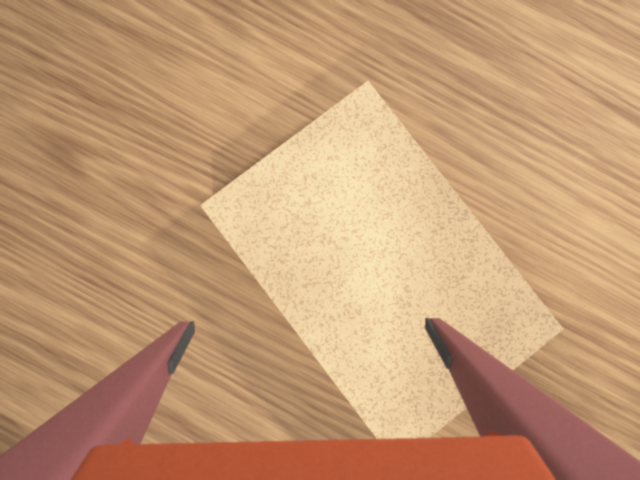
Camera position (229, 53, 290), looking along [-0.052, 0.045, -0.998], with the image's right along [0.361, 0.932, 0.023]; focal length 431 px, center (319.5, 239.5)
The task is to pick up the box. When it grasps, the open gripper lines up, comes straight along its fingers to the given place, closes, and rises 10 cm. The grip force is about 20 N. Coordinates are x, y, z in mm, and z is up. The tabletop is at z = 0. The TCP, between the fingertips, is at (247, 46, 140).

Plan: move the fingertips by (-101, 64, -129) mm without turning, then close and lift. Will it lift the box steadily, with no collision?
No.

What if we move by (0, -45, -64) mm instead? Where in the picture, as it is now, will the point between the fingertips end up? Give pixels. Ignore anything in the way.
(223, 341)

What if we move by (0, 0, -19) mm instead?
(310, 317)
